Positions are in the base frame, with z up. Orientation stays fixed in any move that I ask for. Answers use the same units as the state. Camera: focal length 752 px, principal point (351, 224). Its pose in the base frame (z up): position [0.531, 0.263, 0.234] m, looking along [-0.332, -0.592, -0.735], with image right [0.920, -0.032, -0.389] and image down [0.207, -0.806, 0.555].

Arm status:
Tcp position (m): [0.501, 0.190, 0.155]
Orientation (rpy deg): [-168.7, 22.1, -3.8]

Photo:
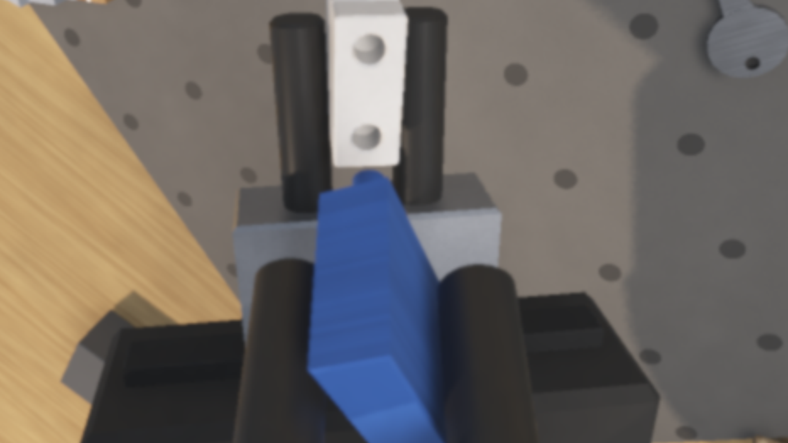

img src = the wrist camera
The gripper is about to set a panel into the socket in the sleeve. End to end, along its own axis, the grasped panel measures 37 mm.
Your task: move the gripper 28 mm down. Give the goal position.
[0.501, 0.190, 0.127]
